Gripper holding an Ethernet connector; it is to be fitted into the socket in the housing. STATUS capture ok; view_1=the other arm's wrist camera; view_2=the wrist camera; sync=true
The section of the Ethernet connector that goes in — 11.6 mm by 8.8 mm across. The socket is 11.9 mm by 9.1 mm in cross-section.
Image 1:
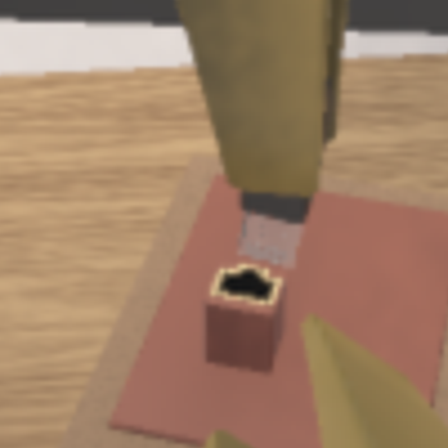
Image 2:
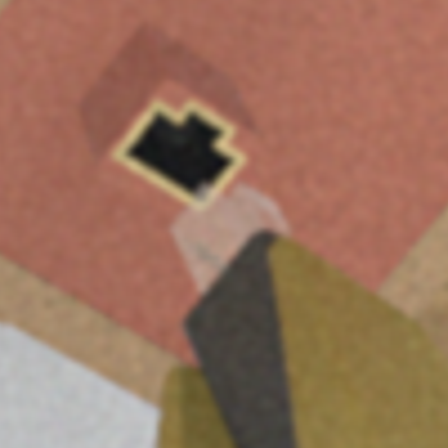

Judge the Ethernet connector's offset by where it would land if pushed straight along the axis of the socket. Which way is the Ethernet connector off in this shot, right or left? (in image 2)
It's off to the right.

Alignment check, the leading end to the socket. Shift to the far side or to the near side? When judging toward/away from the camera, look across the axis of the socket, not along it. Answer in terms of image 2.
Near side

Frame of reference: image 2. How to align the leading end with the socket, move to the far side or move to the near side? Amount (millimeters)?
Near side, 4 mm

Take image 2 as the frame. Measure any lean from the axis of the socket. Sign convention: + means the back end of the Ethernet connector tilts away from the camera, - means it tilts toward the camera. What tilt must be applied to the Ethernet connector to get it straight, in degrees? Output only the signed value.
-5

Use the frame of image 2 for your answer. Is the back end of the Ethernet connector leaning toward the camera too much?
No

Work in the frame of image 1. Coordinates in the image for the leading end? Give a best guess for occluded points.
[268, 251]

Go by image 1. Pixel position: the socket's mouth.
[246, 286]

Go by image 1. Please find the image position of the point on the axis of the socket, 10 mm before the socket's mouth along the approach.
[247, 252]

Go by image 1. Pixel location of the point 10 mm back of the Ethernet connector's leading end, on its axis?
[274, 215]

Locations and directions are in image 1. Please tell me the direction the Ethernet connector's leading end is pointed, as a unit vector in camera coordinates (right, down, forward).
[-0.11, 0.76, 0.64]

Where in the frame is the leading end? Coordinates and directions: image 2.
[226, 226]

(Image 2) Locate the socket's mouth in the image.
[179, 156]

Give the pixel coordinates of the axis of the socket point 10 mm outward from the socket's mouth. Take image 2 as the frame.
[194, 195]

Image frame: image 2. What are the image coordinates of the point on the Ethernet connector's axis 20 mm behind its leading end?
[278, 326]

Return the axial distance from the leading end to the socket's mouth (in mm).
12 mm

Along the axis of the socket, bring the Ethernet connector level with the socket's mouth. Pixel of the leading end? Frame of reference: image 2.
[207, 180]

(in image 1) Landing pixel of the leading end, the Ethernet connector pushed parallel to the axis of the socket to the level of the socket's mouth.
[266, 292]
